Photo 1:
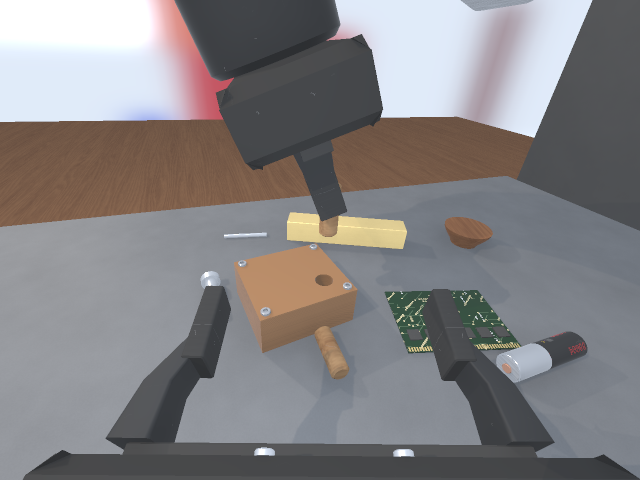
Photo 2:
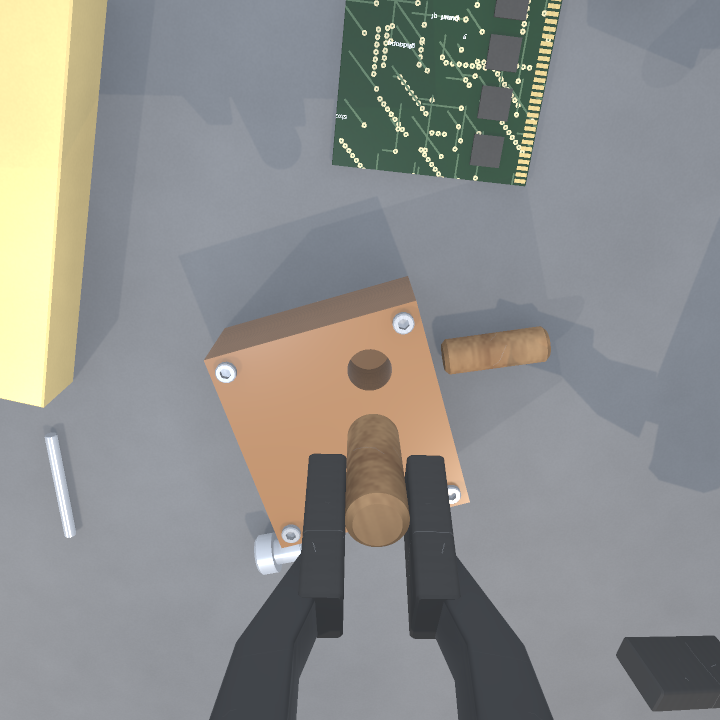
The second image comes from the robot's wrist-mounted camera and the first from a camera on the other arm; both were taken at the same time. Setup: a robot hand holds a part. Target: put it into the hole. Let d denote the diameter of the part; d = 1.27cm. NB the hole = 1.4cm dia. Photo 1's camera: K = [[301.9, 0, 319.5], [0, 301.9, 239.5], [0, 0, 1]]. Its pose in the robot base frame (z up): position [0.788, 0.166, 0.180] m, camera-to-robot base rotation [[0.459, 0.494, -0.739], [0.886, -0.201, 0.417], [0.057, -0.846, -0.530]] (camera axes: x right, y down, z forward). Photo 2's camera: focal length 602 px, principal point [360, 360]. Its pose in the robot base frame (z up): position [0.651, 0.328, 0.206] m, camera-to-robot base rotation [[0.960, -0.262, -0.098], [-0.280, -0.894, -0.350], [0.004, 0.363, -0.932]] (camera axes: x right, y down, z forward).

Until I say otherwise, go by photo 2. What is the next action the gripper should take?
It's lined up and straight, so guide it straight in.
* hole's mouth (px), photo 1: [324, 280]
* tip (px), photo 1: [327, 233]
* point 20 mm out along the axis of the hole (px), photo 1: [325, 258]
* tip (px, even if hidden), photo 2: [372, 434]
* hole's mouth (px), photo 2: [369, 370]
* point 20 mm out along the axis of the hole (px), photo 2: [371, 397]
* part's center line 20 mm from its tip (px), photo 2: [375, 477]
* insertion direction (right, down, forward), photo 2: [0.00, -0.36, 0.93]
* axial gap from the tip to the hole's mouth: 41 mm
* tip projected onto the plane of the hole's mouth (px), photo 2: [369, 370]
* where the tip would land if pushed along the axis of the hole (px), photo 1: [323, 280]
